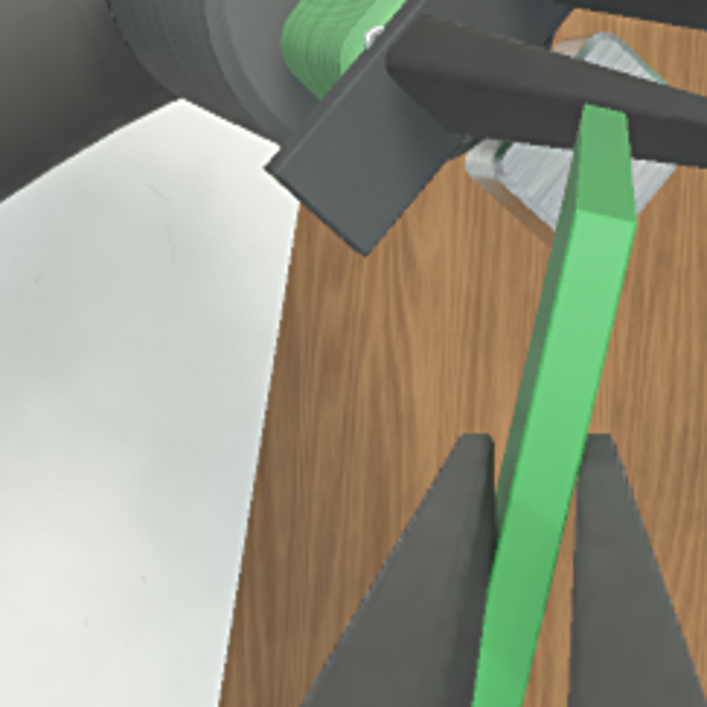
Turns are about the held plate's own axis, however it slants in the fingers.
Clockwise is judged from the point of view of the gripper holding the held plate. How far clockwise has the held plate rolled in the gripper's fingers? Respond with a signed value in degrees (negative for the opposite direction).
13
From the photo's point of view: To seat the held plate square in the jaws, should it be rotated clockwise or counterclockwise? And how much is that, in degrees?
13° counterclockwise
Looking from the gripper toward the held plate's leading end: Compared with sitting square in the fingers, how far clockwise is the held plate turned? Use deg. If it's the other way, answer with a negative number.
13
